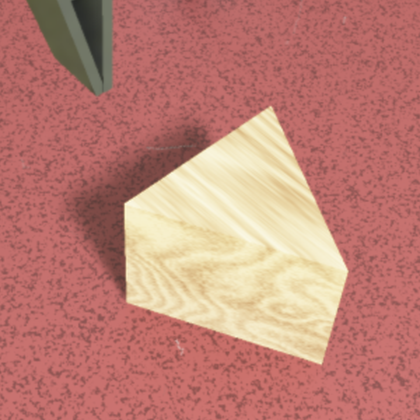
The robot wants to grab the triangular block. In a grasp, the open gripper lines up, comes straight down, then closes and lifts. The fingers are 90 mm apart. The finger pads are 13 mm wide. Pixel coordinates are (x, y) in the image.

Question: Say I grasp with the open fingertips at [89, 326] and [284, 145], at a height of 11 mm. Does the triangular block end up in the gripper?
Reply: Yes.
